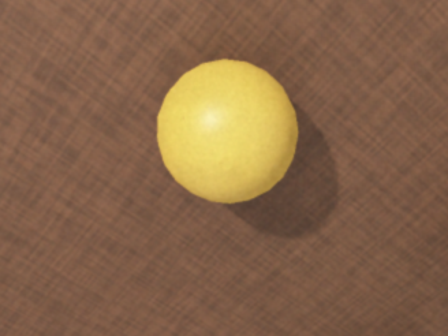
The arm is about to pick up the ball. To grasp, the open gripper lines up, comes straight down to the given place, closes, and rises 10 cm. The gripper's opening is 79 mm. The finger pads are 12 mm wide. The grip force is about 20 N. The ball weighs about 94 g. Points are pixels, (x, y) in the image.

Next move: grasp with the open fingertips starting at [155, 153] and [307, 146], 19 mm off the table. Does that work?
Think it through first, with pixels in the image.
Way in: clear.
The fingers overlap it by 47 mm from their tips.
Width at the pads: 65 mm
Once gripped, the pads press on it about 10° from head-on.
Weight: about 94 g
Center of mass: [227, 133], 15 mm horizontally from the middle of where it's gripped
The pads can hold that.
Answer: Yes.
